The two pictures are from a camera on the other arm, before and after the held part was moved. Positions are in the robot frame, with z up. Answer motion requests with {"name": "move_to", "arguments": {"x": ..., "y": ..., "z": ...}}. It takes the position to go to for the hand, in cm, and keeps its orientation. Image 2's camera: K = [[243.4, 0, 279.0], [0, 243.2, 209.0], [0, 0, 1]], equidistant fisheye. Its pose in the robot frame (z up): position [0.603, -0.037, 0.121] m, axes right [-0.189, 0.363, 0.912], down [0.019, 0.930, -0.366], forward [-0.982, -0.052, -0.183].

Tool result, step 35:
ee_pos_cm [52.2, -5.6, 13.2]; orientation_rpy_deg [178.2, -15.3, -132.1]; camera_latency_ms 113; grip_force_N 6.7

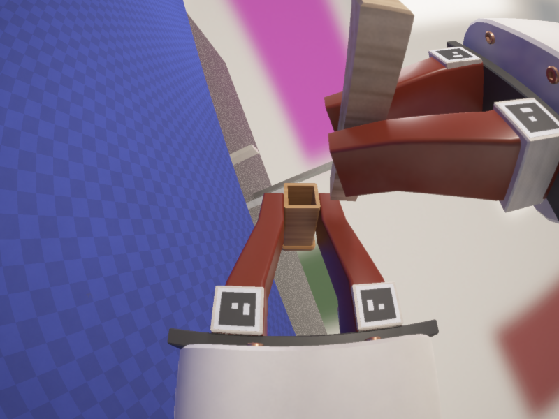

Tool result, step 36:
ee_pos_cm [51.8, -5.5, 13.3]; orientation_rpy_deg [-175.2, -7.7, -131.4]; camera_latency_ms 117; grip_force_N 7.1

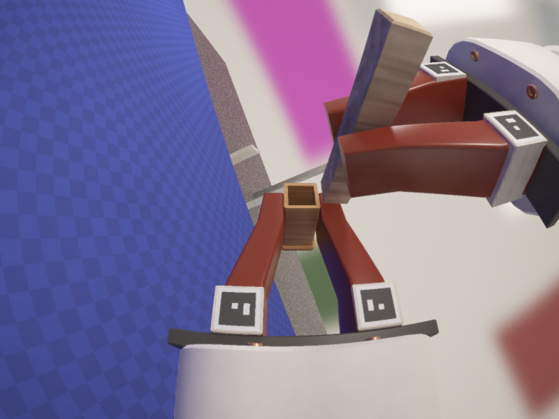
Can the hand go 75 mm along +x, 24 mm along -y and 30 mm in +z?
{"name": "move_to", "arguments": {"x": 59.3, "y": -7.9, "z": 16.3}}

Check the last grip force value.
7.1 N

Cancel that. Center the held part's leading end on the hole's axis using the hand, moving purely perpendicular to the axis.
{"name": "move_to", "arguments": {"x": 52.1, "y": -6.1, "z": 11.9}}
